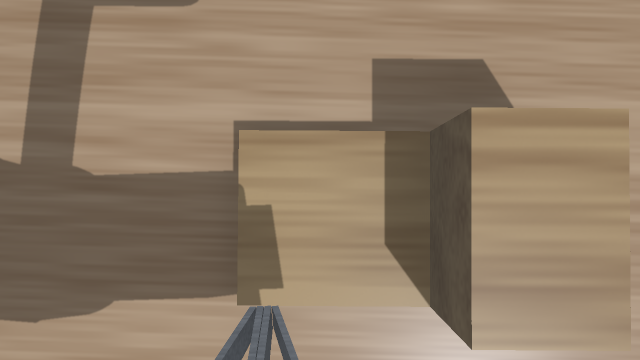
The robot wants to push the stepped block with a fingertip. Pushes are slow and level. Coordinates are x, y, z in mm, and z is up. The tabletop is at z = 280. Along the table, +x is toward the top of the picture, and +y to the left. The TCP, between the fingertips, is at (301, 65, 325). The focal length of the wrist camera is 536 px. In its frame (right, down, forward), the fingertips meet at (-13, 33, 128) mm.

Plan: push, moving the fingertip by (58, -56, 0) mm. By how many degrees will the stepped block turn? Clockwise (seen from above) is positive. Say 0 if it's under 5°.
19

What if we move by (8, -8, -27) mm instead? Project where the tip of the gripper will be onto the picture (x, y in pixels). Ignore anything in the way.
(303, 268)

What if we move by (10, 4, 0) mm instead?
(249, 276)
